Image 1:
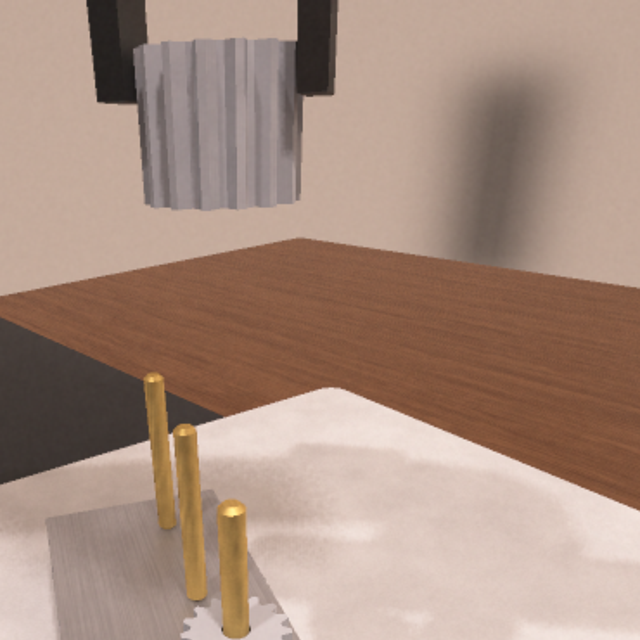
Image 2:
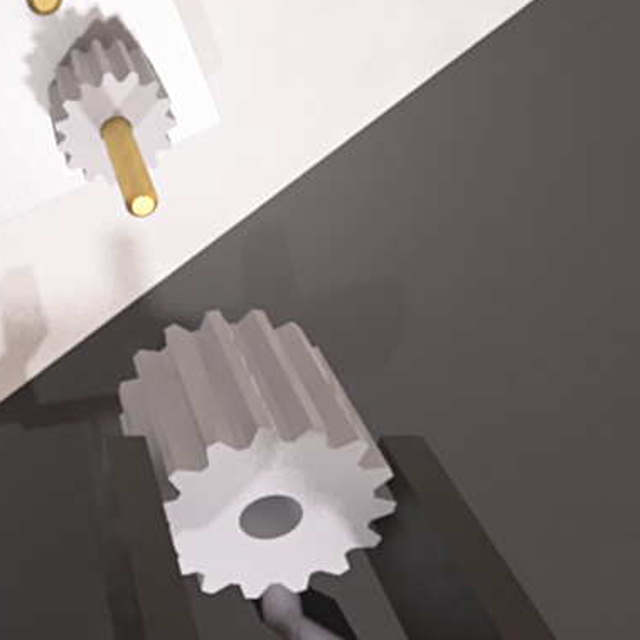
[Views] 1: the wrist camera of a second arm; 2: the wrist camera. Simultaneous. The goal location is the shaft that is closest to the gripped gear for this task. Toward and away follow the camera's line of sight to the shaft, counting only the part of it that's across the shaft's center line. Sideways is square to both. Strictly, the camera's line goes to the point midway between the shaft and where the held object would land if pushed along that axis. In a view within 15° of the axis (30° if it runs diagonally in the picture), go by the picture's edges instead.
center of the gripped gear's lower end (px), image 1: [222, 201]
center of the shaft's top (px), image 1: [231, 503]
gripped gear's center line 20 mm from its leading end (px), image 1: [219, 69]
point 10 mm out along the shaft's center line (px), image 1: [229, 463]
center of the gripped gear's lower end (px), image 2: [220, 393]
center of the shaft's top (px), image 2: [142, 205]
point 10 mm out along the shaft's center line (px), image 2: [152, 230]
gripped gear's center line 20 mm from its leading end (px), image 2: [263, 498]
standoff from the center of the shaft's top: 61.1 mm
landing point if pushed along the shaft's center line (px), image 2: [144, 191]
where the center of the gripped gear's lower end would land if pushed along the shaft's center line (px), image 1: [233, 496]
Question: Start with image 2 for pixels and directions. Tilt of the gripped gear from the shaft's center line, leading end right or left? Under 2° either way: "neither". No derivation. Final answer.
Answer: neither
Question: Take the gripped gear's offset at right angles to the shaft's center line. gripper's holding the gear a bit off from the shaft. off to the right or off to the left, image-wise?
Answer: to the right
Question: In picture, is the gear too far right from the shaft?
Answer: Yes
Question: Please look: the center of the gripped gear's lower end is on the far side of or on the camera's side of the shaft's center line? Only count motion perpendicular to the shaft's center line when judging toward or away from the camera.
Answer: camera's side
